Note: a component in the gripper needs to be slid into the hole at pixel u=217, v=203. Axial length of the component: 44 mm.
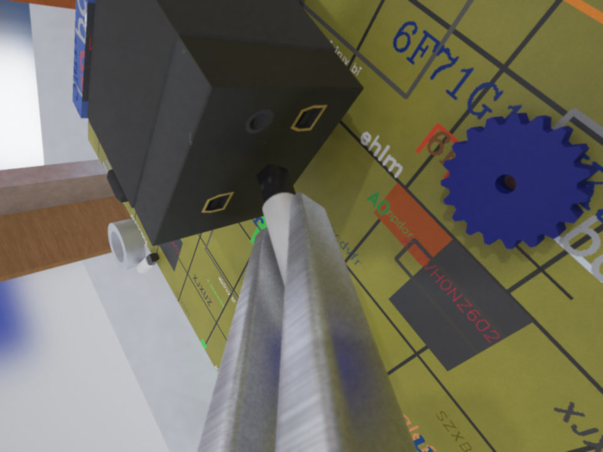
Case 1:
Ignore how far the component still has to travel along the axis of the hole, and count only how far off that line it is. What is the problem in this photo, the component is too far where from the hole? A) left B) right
B
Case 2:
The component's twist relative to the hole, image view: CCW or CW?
CW
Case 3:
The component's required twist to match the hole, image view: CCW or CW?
CCW
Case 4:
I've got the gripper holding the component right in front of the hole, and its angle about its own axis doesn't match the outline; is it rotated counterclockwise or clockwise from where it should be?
It's rotated 18.0° clockwise from where it should be.
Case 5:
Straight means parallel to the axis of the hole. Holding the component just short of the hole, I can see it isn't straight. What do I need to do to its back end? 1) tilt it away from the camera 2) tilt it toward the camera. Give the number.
1
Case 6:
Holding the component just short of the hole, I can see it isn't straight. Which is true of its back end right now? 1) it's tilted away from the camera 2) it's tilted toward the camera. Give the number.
2
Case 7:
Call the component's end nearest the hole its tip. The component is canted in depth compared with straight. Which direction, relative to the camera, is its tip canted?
Away from the camera
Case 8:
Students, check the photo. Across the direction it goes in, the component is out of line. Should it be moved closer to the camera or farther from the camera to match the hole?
Farther
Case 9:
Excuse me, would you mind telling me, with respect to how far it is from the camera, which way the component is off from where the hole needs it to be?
Too near the camera
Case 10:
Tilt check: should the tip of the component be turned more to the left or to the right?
left
